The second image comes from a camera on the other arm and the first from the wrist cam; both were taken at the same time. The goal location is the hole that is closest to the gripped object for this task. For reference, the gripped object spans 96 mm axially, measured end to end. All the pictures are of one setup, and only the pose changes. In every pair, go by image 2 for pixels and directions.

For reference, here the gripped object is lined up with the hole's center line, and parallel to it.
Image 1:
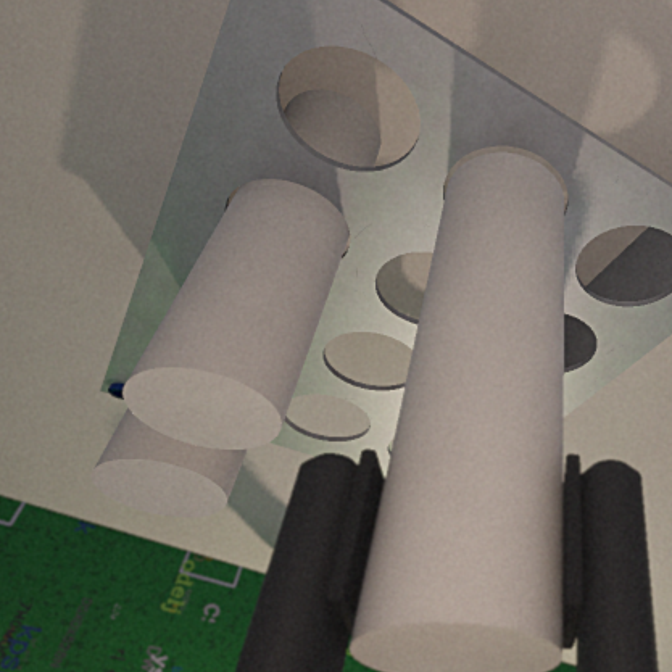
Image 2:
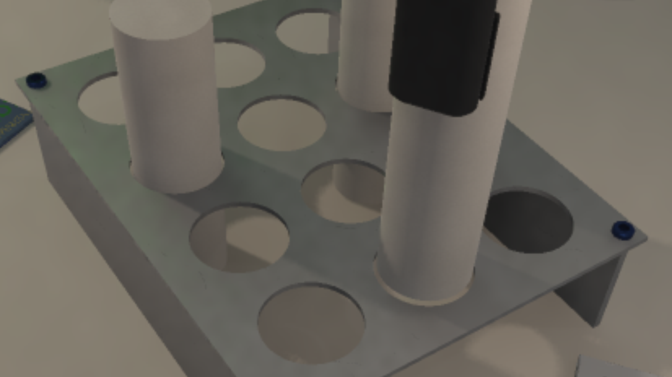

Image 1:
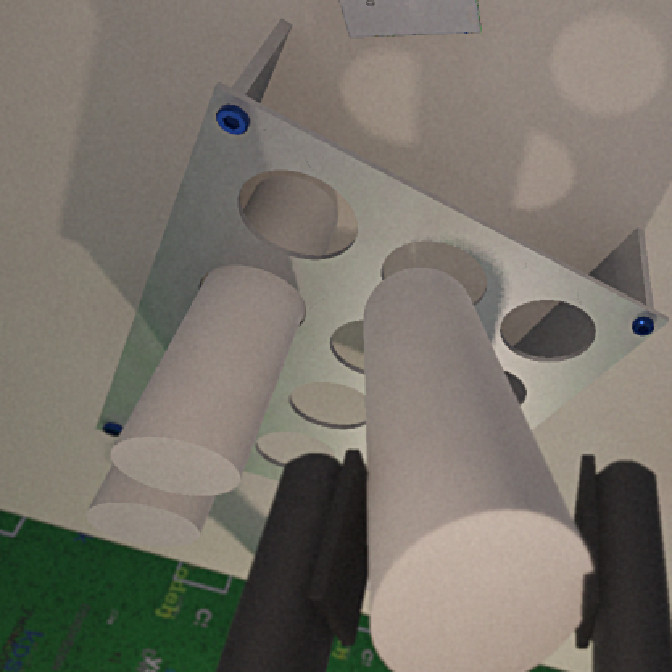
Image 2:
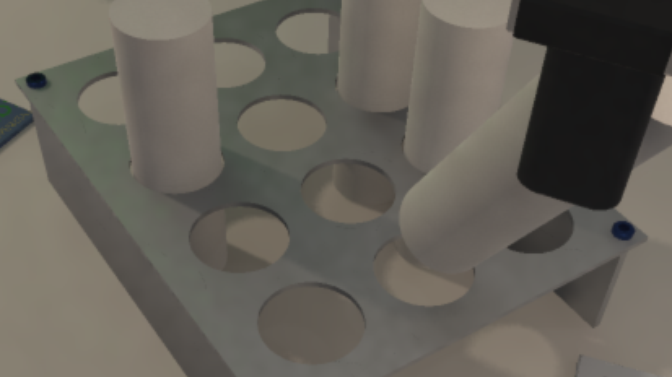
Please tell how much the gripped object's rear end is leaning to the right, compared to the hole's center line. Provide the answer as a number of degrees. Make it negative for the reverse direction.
+21
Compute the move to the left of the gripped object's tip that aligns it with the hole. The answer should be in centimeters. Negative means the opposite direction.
+0.37
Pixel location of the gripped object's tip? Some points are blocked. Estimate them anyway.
(444, 226)

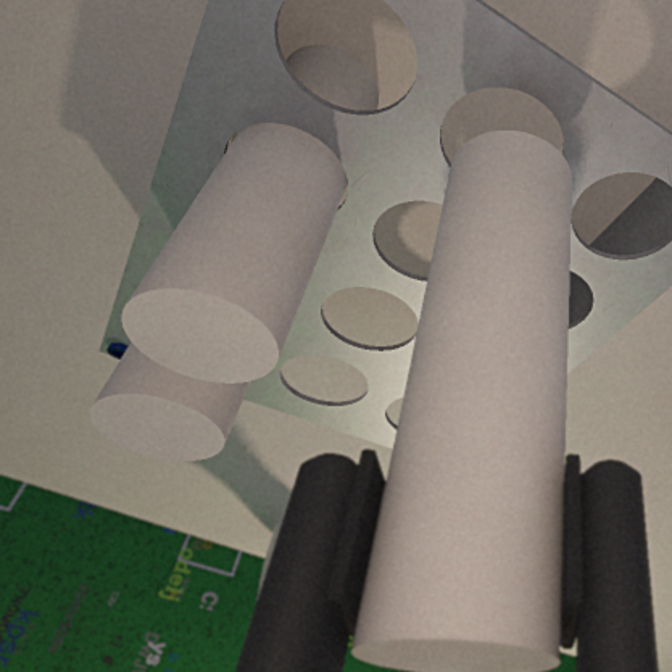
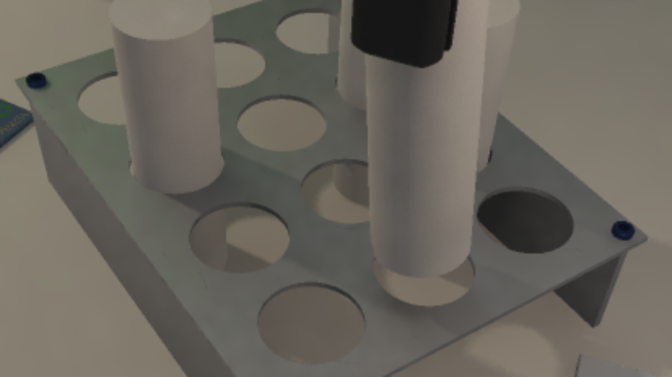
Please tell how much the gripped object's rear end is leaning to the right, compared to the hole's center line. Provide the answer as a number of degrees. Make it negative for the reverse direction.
-5
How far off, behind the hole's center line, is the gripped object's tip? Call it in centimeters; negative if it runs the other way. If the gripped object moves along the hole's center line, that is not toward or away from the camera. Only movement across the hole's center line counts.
-0.26
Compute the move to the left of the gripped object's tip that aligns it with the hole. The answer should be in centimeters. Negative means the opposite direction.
-0.20
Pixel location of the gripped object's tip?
(420, 245)

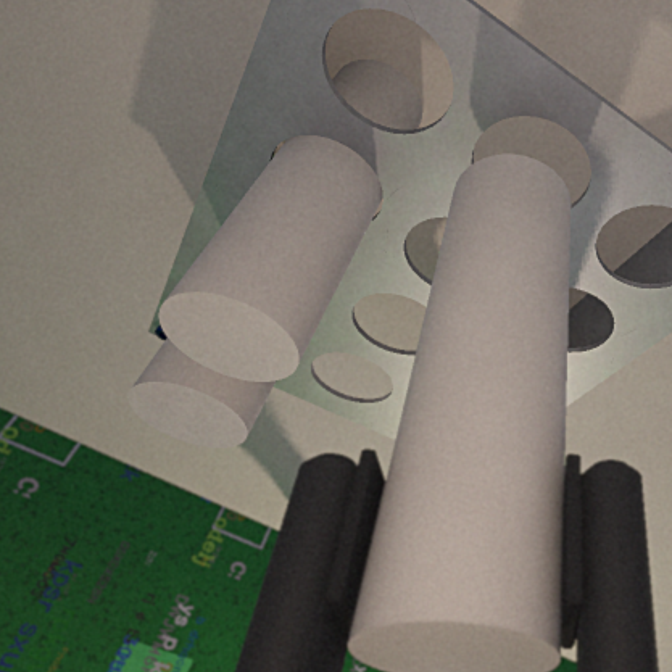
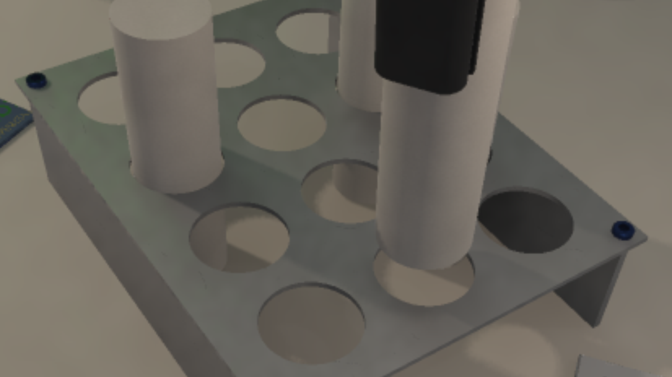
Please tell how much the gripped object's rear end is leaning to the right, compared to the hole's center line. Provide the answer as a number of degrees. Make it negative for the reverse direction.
-1
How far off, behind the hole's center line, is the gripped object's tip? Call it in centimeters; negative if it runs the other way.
+0.34
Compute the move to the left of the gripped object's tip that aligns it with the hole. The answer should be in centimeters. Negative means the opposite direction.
-0.16
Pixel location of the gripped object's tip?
(423, 233)

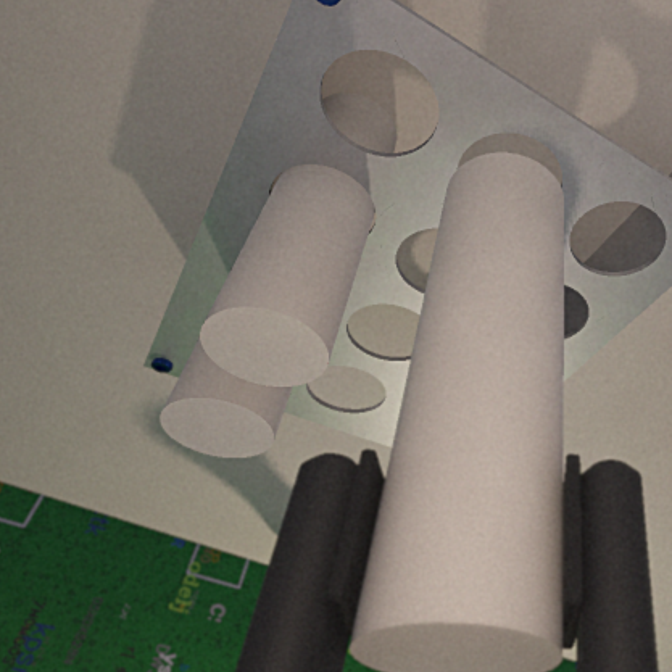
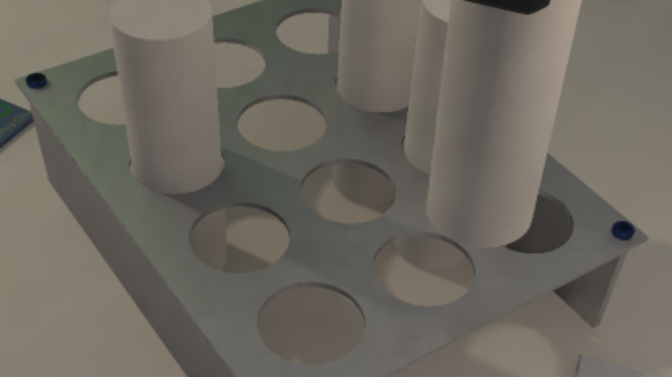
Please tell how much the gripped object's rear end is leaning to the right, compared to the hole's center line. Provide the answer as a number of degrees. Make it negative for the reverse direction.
-2
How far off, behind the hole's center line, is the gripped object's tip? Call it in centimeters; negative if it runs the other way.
-0.27
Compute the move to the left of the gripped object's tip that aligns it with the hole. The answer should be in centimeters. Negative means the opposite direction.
+1.20
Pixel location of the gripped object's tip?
(478, 214)
